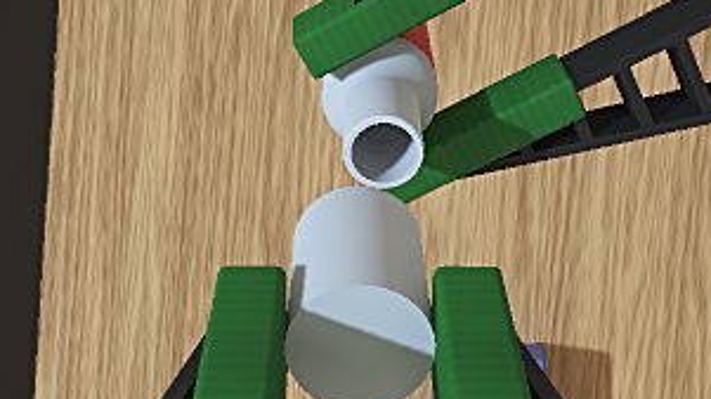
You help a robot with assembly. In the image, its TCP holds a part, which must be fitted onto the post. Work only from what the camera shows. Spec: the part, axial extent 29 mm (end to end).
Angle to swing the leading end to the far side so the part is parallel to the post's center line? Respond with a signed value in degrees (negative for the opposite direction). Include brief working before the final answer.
If it were straight, the part would be seen about 30° from end-on
It's seen about 28° from end-on
Its tail end leans 30 - 28 = 2° to the near side, so its leading end points to the far side
=> -2
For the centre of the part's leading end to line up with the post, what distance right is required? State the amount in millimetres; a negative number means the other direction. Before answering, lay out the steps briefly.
Leading end at (357, 242), post at (383, 153)
Gap along the axis ≈ 28.3 mm
Pushed straight on, it lands at (356, 159)
Its miss has a component of 27.6 px left
Scale that way ≈ 5.81 px/mm
Offset = 27.6 / 5.81 = 4.8 mm
=> 4.8
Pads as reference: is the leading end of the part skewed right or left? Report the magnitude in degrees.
0°
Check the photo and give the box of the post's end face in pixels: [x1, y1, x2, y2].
[343, 116, 424, 189]
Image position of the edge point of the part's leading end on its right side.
(421, 240)
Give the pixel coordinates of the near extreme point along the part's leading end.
(354, 185)
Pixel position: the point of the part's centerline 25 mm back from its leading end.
(359, 334)
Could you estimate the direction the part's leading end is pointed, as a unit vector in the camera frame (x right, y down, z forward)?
[0.01, -0.48, 0.88]
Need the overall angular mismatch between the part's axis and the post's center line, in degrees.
2°
